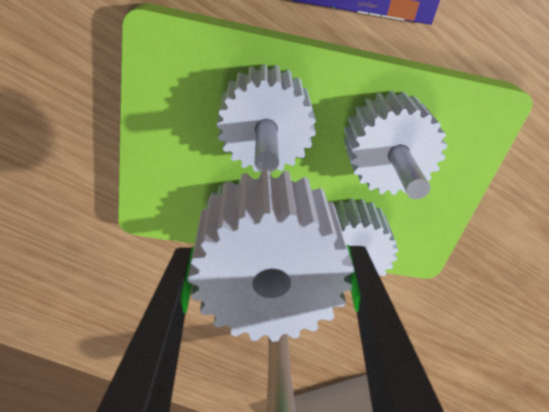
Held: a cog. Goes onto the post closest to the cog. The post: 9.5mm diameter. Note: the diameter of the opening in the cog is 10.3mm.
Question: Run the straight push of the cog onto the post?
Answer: No. Swing the cog's back end 3° away from the viewer, pivoting on its leading end. Move the cog 3 mm toward the viewer. Then guide it straight on.

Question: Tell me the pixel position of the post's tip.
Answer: (266, 162)

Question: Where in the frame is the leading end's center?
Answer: (268, 232)

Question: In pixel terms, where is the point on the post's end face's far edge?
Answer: (266, 173)

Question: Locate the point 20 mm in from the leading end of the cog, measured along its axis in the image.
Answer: (271, 274)

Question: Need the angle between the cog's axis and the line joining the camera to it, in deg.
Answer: 34°

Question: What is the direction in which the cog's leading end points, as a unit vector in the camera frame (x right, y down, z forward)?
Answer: [-0.04, -0.51, 0.86]

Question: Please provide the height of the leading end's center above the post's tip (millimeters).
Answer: 40 mm

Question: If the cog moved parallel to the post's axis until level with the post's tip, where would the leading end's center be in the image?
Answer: (267, 169)
